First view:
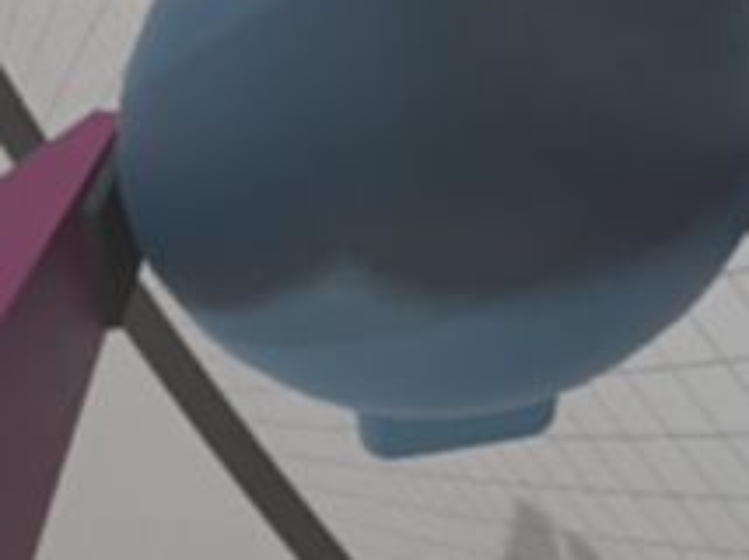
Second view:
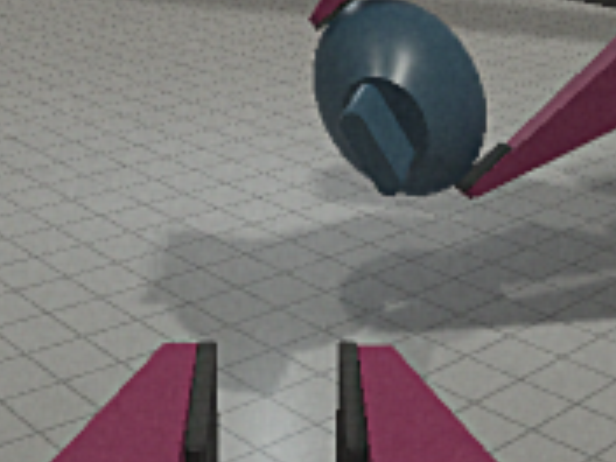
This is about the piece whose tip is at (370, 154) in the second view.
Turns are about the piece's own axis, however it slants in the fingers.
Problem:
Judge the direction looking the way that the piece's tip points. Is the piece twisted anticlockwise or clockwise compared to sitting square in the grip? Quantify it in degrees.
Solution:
11° anticlockwise
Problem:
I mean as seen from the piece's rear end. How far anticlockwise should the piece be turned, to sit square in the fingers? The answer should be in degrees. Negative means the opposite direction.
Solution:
-11
